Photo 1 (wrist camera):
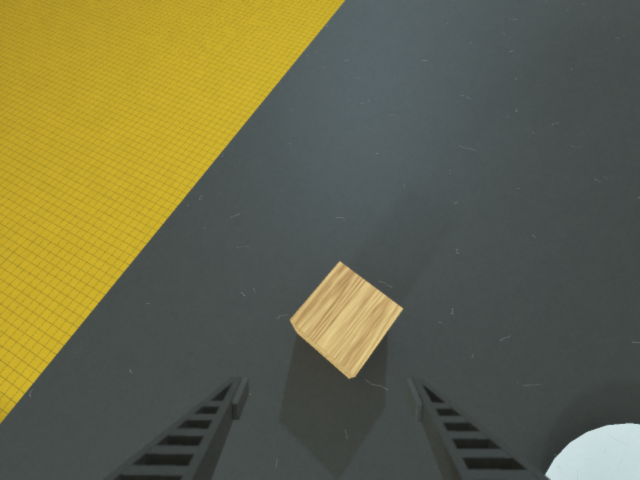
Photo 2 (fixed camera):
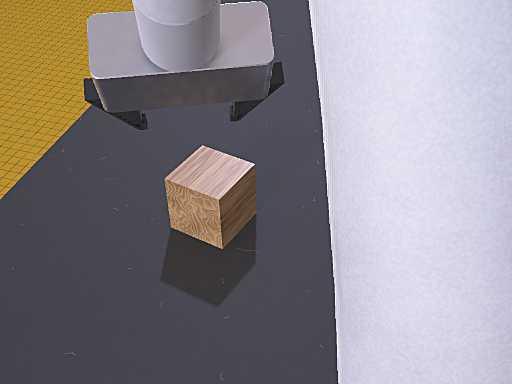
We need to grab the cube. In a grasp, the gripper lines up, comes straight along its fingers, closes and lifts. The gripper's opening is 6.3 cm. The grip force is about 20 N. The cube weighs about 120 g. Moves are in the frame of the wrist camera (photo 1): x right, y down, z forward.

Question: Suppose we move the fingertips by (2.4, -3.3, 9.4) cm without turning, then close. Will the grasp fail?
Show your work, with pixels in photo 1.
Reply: Open fingertips: (312, 275) and (401, 275)
Their height above the table: 7.3 cm
Way in: clear.
Between the pads: nothing. They close 1.5 cm short of it.
Answer: Yes.
